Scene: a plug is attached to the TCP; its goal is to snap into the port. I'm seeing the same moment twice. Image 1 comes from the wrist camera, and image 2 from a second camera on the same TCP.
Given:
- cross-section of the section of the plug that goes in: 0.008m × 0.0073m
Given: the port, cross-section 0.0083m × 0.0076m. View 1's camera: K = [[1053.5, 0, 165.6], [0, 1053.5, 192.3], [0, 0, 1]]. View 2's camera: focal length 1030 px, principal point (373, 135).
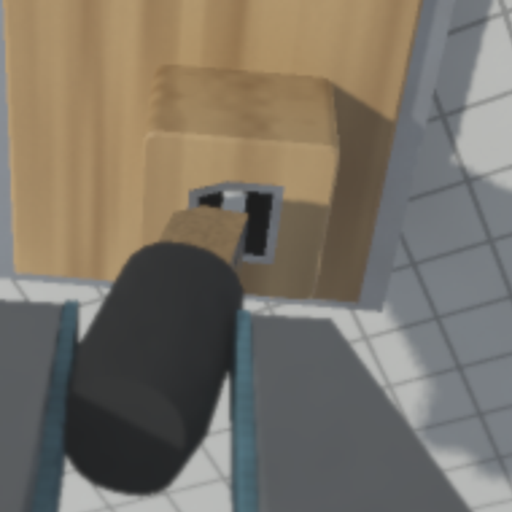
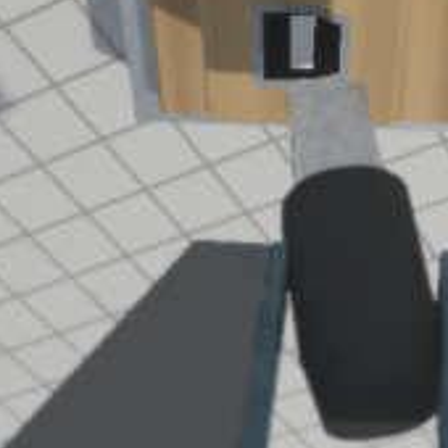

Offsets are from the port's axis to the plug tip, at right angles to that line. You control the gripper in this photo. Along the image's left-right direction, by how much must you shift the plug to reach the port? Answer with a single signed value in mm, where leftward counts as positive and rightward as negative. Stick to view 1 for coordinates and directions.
-2.4 mm
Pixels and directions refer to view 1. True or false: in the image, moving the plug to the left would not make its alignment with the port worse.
False
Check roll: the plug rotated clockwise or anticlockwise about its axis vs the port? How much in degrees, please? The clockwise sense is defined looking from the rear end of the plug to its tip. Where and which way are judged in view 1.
0 degrees
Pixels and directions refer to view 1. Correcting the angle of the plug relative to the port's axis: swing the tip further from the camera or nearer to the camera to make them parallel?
Nearer
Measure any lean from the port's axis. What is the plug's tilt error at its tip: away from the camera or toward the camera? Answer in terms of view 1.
The tip is off by 11° away from the camera.
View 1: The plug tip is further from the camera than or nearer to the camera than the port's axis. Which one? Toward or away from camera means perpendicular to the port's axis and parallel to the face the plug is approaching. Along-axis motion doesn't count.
Nearer
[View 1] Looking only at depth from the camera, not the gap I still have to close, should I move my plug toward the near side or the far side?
Toward the far side.
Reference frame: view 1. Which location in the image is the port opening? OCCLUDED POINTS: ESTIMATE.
(232, 222)
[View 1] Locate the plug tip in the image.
(208, 242)
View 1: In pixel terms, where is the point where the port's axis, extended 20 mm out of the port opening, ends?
(227, 358)
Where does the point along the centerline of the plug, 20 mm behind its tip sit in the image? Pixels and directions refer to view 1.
(159, 353)
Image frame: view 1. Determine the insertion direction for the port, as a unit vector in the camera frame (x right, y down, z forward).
[0.07, -0.58, 0.81]
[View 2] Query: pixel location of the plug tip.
(324, 104)
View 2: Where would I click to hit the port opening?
(301, 47)
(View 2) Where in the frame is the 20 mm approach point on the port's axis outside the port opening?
(290, 188)
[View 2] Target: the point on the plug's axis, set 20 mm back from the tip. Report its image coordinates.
(358, 285)
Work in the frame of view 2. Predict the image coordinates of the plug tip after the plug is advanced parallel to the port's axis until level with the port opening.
(326, 64)
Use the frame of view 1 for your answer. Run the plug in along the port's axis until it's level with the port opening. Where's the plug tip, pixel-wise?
(210, 204)
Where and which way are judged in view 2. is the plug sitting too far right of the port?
yes
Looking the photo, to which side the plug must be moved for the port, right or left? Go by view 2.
Left
